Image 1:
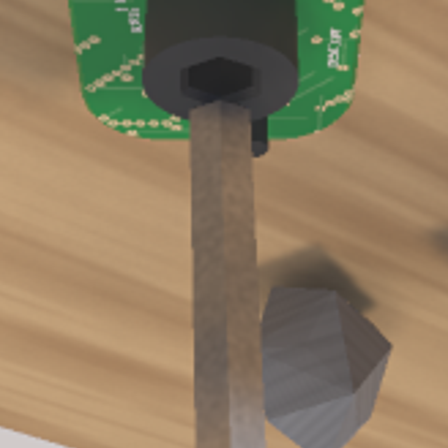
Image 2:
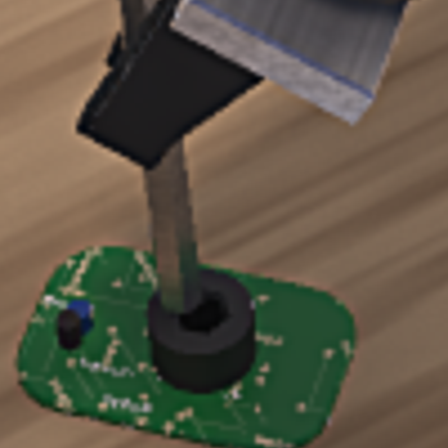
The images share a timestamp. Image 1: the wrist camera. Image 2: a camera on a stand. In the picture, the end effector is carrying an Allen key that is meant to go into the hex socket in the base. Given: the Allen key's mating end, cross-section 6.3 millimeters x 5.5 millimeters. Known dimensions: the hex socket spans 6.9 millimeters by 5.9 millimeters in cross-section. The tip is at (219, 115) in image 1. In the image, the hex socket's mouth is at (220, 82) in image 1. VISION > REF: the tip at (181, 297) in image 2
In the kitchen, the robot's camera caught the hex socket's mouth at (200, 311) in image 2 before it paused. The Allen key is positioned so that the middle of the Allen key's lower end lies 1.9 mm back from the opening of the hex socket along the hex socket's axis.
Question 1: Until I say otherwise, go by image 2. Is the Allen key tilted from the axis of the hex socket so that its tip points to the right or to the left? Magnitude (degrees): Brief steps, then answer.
Tip at (181, 297)
50 mm back along its center line: (148, 55)
If it were straight, that would be at (158, 46)
The difference has a component of 10.3 px to the left
At about 8.07 px/mm, that's 10.3 / 8.07 = 1.3 mm
Its back end leans asin(1.3 / 50) = 1° that way, so its tip points to the right
Answer: 1 degree right
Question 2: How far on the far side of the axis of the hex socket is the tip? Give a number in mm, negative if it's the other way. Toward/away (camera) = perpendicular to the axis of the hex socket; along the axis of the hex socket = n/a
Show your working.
Image 2: tip at (181, 297), hex socket at (200, 311)
Image 1: tip at (219, 115), hex socket at (220, 82)
Let g be the gap along the axis, d the offset away from image 2's camera, and s the offset to the right in image 2
s ≈ -2.4 mm
In image 2 it looks 2.0 mm out along the axis: 0.62 g + 0.78 d = 2.0
In image 1 it looks -0.1 mm across the axis (right is positive): -0.92 d - 0.39 s = -0.1
Solving: g = 1.8 mm, d = 1.1 mm
Answer: 1.1
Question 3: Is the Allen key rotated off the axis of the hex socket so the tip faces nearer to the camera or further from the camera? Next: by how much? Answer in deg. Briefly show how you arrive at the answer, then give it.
Tip at (181, 297)
50 mm back along its center line: (148, 55)
If it were straight, that would be at (158, 46)
The difference has a component of 8.3 px nearer to the camera
At about 6.0 px/mm, that's 8.3 / 6.0 = 1.4 mm
Its back end leans asin(1.4 / 50) = 2° that way, so its tip points further from the camera
Answer: 2 degrees further
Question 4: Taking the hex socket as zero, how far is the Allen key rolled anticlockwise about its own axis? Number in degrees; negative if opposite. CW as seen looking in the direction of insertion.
0
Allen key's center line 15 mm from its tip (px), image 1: (224, 264)
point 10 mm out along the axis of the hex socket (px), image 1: (219, 178)
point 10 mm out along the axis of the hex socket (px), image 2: (196, 263)
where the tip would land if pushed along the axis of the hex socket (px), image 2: (182, 306)
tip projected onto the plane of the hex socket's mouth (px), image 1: (219, 98)
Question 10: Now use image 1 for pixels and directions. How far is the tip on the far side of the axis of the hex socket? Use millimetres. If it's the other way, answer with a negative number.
2.6
